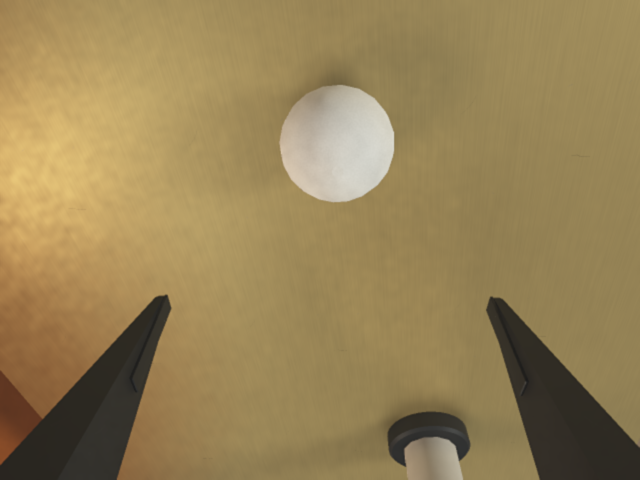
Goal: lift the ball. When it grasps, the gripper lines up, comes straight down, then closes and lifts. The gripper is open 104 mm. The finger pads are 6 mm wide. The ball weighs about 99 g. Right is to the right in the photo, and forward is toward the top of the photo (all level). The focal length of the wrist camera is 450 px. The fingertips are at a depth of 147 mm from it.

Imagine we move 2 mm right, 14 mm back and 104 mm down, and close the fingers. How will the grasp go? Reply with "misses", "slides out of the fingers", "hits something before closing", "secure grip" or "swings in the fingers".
misses

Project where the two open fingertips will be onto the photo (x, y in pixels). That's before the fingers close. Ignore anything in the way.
[234, 184] and [430, 184]

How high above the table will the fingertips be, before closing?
75 mm

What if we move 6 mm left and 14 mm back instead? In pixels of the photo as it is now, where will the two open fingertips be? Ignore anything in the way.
[160, 330] and [460, 332]

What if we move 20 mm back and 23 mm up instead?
[161, 397] and [494, 400]

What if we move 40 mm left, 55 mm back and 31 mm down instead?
[125, 339] and [352, 341]

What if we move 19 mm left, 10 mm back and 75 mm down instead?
[178, 205] and [397, 206]

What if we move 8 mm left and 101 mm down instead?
[210, 162] and [414, 162]

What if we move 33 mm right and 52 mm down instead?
[282, 215] and [531, 215]

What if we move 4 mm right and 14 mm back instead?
[188, 329] and [490, 331]

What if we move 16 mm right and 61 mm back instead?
[239, 410] and [495, 412]
